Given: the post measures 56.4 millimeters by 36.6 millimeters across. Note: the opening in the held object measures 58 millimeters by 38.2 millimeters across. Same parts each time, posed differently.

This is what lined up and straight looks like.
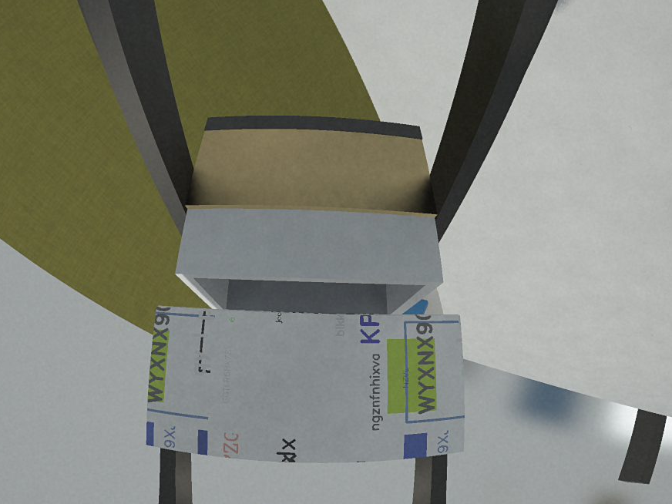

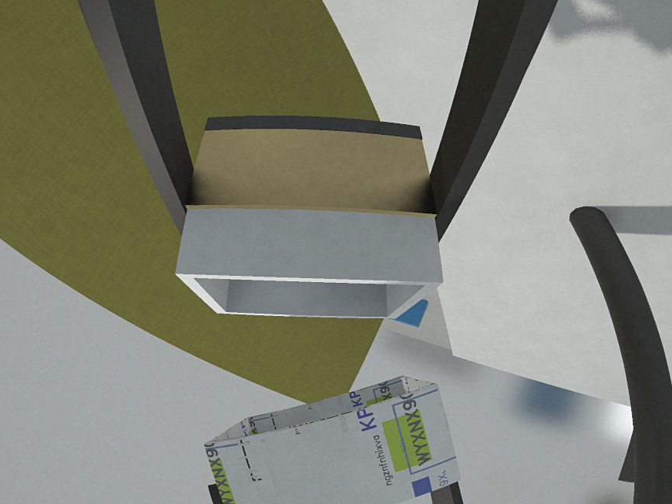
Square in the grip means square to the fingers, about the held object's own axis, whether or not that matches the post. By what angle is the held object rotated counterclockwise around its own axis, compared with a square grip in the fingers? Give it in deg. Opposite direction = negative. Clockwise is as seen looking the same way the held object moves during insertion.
25
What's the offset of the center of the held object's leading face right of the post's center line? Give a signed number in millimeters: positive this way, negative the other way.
4.2
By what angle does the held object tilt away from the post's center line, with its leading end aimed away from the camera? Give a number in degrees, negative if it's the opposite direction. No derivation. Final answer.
-4
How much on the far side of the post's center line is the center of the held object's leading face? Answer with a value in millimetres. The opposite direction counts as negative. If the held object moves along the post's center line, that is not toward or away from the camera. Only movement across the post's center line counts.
20.5
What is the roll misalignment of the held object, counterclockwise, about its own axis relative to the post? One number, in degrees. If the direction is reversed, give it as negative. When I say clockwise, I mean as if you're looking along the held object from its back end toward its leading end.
7

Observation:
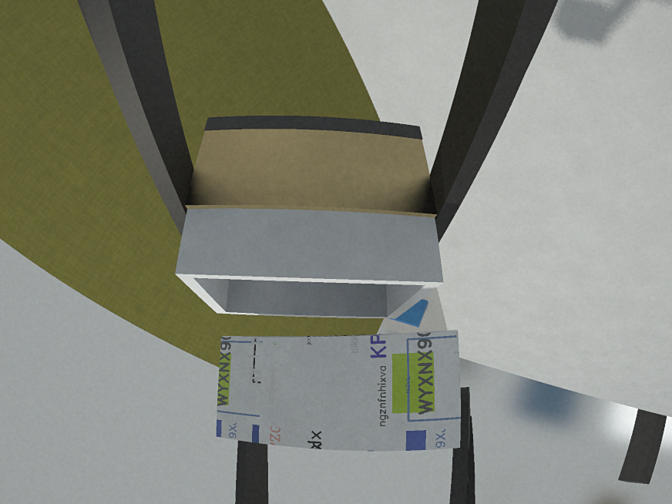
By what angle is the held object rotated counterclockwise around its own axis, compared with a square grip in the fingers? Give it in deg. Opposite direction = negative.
-15
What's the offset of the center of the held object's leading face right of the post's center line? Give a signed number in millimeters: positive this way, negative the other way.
10.1
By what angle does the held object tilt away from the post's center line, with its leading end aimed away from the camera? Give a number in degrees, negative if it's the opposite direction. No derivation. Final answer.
0
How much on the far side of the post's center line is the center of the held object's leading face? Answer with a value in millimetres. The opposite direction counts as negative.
18.7
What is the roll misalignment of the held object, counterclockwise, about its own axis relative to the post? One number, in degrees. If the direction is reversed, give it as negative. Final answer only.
17

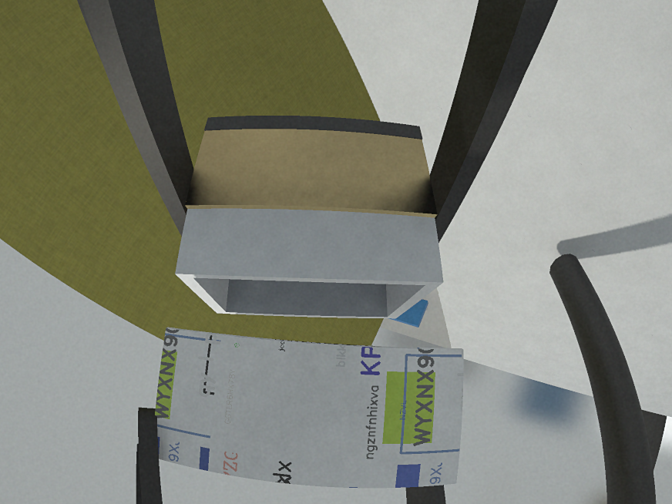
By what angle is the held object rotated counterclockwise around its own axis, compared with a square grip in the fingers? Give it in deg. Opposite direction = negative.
30
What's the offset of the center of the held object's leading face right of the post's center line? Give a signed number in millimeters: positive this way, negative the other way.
1.8
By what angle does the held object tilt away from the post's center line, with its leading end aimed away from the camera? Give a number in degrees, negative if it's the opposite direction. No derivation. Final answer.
0
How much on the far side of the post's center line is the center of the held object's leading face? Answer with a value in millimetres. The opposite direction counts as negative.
2.5
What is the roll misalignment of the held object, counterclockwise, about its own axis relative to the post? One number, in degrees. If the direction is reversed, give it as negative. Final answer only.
3

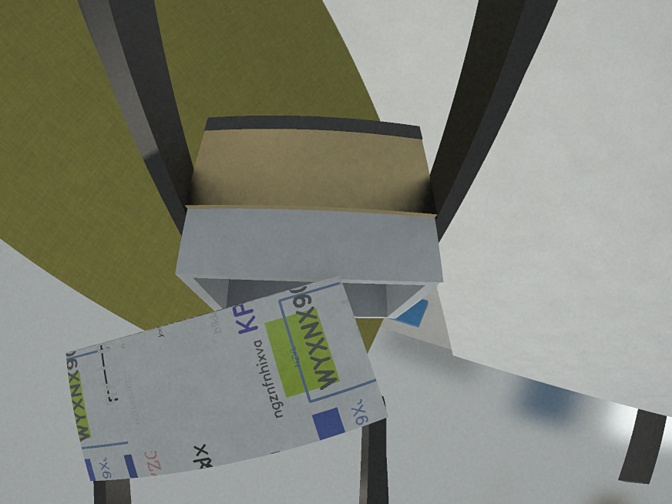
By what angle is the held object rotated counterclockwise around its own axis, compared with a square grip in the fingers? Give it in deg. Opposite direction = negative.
-2
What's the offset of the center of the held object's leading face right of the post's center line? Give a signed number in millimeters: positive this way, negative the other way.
-22.9
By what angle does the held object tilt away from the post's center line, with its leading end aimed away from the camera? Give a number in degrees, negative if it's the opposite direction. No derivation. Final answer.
4
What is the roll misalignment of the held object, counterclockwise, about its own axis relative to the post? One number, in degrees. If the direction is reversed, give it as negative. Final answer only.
1

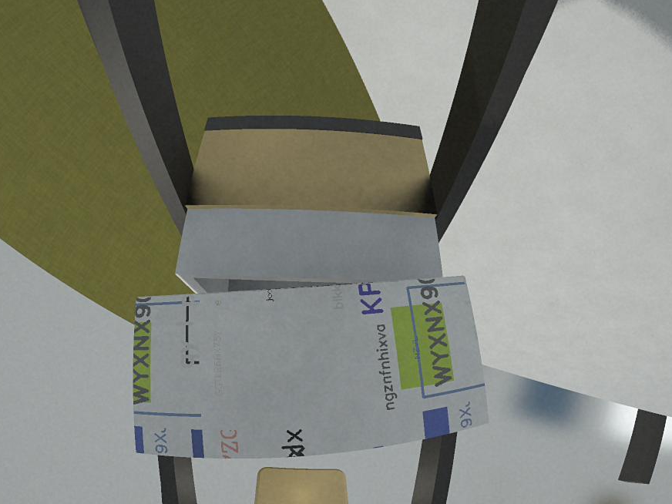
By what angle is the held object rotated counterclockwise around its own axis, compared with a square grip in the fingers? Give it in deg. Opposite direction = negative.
0
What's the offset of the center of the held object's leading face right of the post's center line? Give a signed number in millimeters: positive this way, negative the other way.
-1.3
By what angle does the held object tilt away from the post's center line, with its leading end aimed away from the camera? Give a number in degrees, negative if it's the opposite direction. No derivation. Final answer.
1
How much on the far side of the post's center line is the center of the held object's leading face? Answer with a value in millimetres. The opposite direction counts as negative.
-6.6
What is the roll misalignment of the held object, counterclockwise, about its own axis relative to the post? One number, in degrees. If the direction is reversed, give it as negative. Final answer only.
0

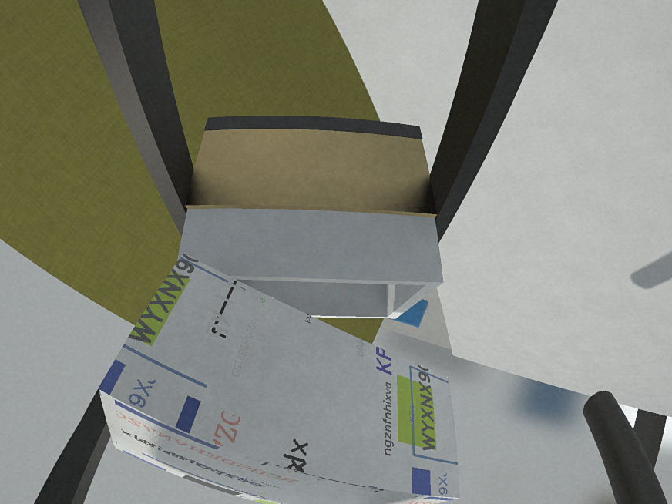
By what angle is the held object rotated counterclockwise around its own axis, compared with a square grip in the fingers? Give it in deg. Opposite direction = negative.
0
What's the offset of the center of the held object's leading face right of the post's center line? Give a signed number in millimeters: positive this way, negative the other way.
-4.1
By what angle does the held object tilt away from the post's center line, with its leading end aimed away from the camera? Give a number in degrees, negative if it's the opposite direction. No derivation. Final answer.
30
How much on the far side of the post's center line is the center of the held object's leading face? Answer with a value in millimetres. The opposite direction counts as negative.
-3.6
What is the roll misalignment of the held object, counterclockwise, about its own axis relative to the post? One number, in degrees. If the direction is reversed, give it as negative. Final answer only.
-24

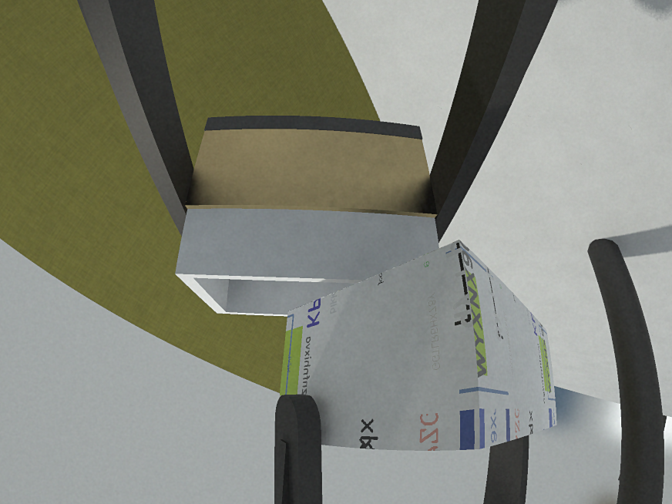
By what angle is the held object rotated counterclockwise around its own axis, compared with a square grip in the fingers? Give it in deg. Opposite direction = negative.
-14
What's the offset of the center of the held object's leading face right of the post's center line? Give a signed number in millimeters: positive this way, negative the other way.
32.7
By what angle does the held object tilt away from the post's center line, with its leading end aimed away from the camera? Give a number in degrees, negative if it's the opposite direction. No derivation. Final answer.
8
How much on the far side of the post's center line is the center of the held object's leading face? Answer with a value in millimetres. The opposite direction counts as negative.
-0.2
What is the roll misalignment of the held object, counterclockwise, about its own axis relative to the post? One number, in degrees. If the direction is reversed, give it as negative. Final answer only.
-37
